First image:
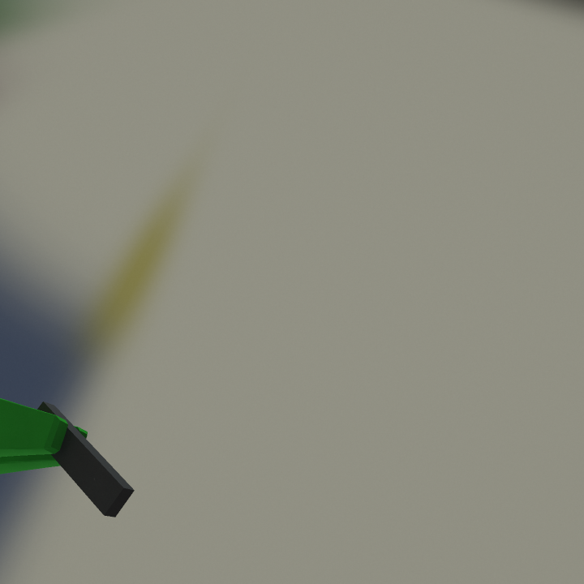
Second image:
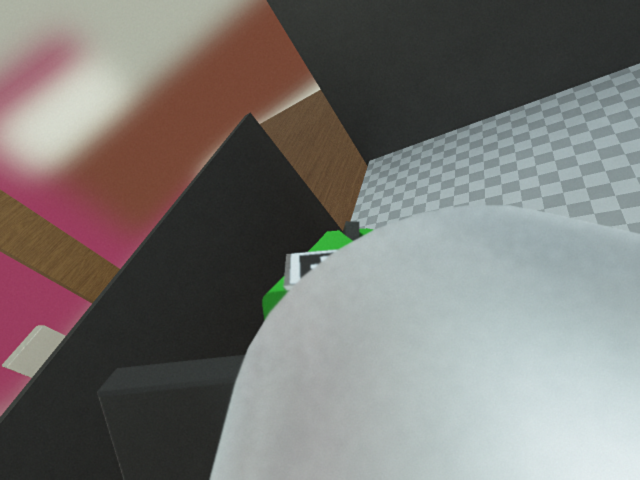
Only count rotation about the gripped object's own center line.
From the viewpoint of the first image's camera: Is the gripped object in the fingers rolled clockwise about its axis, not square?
No

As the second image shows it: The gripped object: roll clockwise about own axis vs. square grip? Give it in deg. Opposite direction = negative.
7
